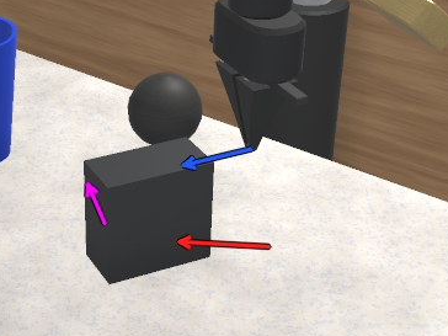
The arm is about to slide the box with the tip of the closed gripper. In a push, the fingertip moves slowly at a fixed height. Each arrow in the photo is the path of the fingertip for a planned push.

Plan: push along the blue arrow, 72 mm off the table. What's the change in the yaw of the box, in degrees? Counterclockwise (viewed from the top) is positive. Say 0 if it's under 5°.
0
